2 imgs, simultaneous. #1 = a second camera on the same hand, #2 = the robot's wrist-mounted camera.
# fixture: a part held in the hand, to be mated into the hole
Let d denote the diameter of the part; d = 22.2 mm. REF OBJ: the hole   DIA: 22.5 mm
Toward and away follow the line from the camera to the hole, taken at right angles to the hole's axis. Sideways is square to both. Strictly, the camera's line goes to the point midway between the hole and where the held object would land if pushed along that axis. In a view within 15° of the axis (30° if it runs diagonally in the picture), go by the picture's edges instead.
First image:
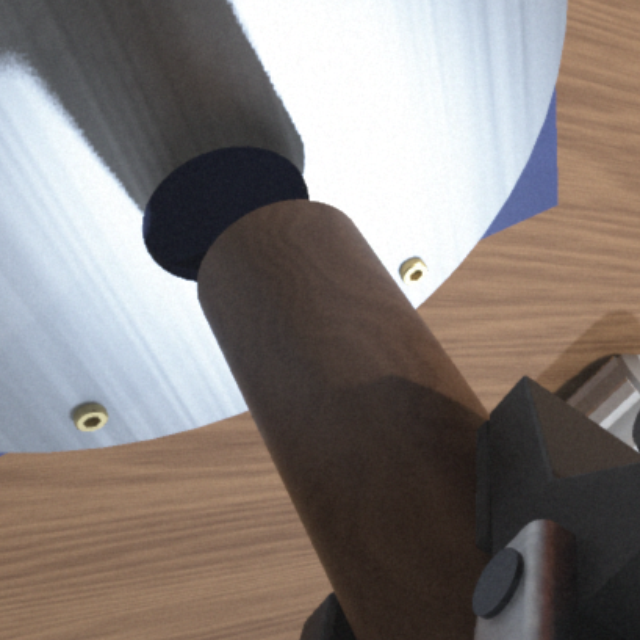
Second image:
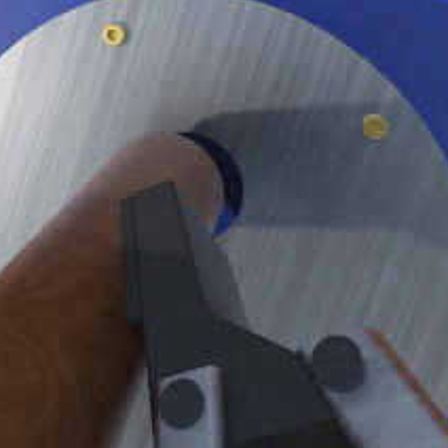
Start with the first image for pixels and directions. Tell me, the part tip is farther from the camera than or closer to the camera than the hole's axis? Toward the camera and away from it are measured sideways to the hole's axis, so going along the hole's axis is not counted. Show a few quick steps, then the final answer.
The first image: tip at (283, 272), hole at (229, 218)
The second image: tip at (164, 189), hole at (186, 187)
Let g be the gap along the axis, d the offset away from the first image's camera, and s the offset to the right in the first image
s ≈ 2.9 mm
In the first image it looks 9.0 mm out along the axis: 0.66 g + 0.75 d - 0.01 s = 9.0
In the second image it looks 2.4 mm out along the axis: 0.32 g - 0.92 d + 0.25 s = 2.4
Solving: g = 11.3 mm, d = 2.1 mm
So: farther
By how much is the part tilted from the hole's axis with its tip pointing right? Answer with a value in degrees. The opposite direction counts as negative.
-1
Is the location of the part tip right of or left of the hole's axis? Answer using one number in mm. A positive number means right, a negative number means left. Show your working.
Tip at (283, 272), hole at (229, 218)
Gap along the axis ≈ 11.3 mm
Pushed straight in, it lands at (254, 219)
Its miss has a component of 22.1 px right
Scale that way ≈ 7.62 px/mm
Offset = 22.1 / 7.62 = 2.9 mm
So: +2.9
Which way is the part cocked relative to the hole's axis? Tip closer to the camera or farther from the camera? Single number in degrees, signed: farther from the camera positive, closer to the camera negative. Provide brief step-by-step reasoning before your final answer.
If it were straight, the part would be seen about 46° from end-on
It's seen about 43° from end-on
Its rear end leans 46 - 43 = 3° closer to the camera, so its tip points farther from the camera
So: +3
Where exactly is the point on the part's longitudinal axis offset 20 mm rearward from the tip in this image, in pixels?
(345, 378)
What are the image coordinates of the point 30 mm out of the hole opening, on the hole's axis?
(311, 378)
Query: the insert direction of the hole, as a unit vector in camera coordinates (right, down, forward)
[-0.47, -0.66, 0.58]
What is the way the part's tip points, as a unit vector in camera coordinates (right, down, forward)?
[-0.48, -0.63, 0.61]
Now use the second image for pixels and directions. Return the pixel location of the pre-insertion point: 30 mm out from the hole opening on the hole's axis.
(157, 238)
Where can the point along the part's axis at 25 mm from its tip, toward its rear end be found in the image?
(130, 239)
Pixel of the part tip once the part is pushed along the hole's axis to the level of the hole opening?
(174, 173)
